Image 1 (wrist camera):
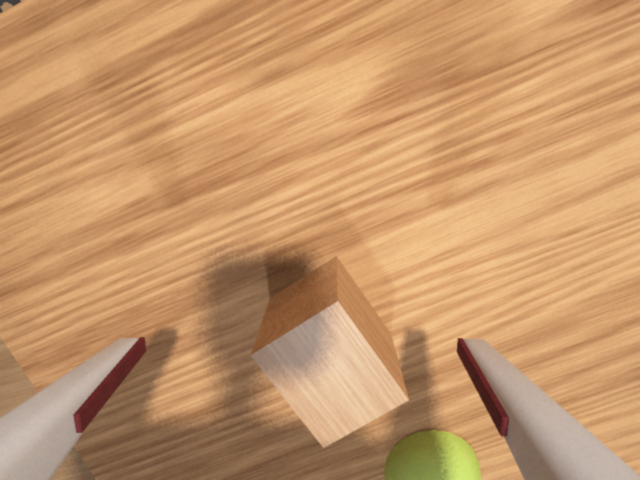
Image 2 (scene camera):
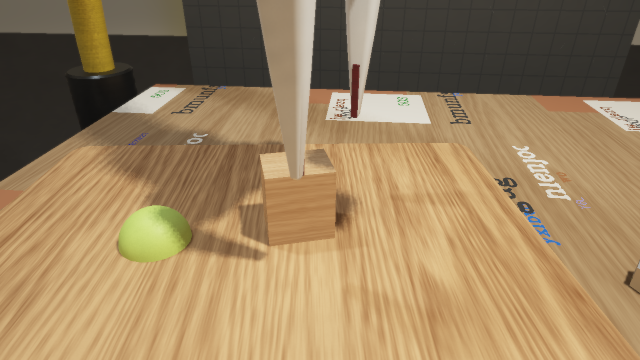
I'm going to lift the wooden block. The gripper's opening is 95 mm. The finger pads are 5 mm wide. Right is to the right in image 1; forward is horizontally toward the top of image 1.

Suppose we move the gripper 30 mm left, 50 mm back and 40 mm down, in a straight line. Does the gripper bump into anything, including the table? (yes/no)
yes
